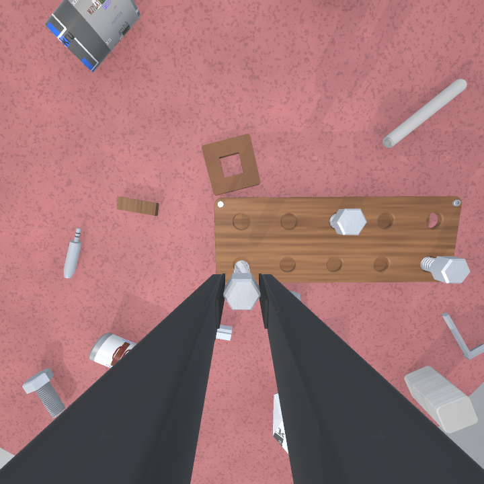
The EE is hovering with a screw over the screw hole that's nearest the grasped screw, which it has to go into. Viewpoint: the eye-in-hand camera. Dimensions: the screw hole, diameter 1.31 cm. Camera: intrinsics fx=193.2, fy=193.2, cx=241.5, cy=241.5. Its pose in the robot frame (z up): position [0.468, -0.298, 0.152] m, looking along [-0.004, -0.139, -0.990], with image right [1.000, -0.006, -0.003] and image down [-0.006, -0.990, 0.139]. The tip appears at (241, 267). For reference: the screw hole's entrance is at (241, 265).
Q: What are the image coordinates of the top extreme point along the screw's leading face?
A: (241, 260)
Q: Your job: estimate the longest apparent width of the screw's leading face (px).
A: 14
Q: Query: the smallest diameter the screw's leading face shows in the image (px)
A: 14
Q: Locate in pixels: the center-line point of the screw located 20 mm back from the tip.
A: (241, 276)
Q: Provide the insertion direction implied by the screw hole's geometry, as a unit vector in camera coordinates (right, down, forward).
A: [0.00, -0.14, 0.99]
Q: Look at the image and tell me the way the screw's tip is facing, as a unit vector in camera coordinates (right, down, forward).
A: [0.00, -0.20, 0.98]
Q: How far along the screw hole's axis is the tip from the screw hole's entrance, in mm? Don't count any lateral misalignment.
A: Can't tell exactly when looking along the axis: probably 0 to 15 mm. A side view would help.
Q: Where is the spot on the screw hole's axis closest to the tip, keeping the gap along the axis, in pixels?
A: (241, 268)
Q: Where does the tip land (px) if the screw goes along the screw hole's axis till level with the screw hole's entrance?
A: (241, 263)
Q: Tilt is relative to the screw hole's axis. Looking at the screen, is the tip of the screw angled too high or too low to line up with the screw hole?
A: Too high
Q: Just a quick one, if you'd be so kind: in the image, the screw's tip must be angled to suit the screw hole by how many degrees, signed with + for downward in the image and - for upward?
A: +3°
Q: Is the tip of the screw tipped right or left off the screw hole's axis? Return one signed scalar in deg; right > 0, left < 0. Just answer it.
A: 0
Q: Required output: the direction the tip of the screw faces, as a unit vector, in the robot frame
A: [0.00, 0.06, -1.00]
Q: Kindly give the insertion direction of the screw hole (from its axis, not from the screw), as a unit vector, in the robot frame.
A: [0.00, 0.00, -1.00]
